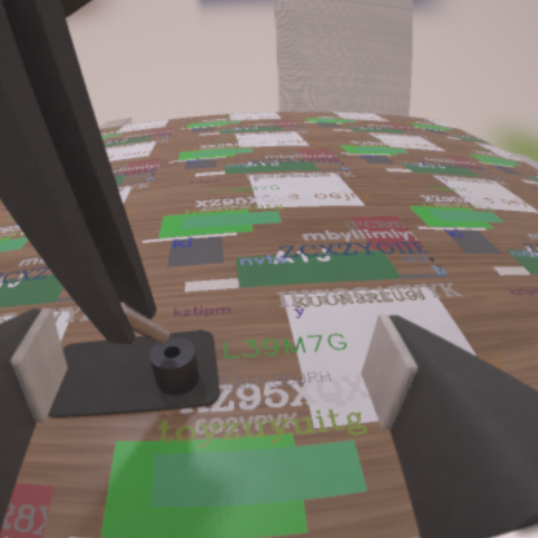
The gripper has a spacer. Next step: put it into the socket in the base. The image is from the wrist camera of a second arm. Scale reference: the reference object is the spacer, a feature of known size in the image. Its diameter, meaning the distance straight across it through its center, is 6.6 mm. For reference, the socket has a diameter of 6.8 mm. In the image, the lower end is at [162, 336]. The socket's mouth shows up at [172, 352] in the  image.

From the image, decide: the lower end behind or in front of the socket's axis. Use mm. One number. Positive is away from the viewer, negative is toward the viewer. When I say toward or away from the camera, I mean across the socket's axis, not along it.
-1.1
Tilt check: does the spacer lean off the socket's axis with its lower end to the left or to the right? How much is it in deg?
33° right
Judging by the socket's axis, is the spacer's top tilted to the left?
yes
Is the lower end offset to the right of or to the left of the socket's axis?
left
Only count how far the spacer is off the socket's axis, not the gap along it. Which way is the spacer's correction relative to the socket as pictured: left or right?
Right
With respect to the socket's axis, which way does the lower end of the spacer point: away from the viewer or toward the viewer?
away
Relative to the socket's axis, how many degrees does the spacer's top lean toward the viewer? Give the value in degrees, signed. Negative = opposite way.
+15
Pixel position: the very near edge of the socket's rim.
[173, 358]
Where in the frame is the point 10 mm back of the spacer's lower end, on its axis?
[144, 326]
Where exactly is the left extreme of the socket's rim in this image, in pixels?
[163, 353]
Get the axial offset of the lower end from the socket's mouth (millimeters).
9.6
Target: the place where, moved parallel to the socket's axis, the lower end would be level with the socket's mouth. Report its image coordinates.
[166, 355]
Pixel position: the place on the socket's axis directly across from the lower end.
[168, 333]
